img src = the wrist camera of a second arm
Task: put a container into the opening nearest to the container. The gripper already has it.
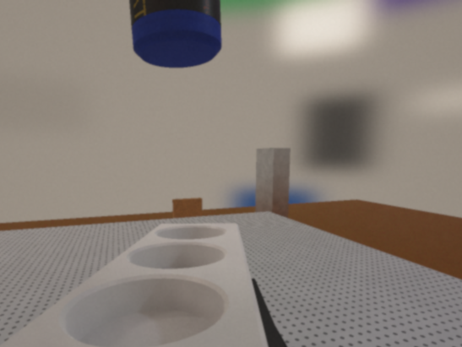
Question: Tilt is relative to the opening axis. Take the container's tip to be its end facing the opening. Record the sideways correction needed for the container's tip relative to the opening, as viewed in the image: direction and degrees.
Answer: Left, 2°

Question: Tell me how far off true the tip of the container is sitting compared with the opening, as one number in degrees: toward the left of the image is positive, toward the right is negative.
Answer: -2°

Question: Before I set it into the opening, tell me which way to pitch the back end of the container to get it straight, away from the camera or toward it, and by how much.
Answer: Away from the camera by 3°

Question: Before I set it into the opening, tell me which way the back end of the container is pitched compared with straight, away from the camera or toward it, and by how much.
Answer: Toward the camera by 3°

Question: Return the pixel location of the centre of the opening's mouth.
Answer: (177, 252)

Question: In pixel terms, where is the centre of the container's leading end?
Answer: (178, 55)

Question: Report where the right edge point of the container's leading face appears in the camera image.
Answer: (215, 55)

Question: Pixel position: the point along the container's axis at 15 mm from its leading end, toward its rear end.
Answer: (175, 7)

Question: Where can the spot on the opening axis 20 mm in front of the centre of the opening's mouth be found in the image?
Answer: (176, 198)

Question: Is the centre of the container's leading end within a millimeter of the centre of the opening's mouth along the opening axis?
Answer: no

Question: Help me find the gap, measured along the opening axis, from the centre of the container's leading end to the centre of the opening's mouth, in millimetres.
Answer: 68.0 mm

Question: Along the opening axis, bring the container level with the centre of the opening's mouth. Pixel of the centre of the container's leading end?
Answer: (183, 253)

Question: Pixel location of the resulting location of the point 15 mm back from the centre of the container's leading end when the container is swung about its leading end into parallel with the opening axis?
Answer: (177, 8)
